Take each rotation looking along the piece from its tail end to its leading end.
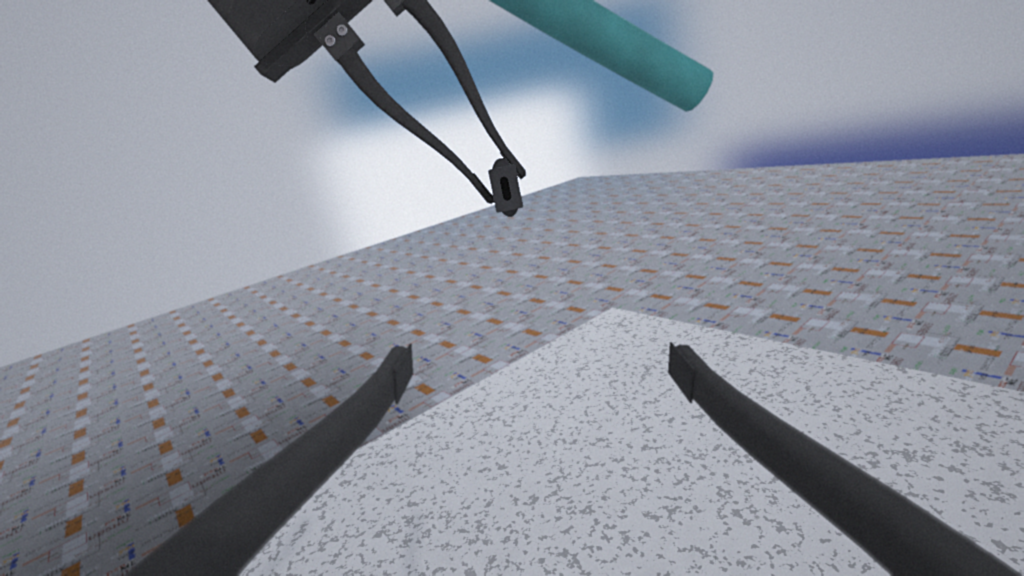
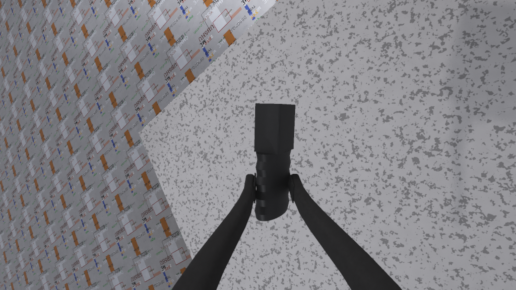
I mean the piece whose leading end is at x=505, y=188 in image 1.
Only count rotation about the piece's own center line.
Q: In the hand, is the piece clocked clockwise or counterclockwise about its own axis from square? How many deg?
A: 27° counterclockwise

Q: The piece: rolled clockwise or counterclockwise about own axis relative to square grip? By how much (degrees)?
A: 27° counterclockwise
